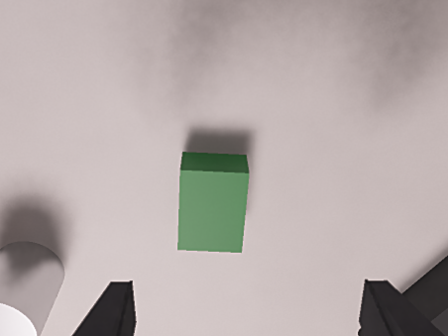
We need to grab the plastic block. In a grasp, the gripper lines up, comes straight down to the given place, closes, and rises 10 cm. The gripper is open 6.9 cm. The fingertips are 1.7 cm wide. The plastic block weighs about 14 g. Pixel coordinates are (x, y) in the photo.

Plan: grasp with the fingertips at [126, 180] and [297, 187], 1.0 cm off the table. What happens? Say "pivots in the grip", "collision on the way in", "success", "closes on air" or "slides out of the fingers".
success
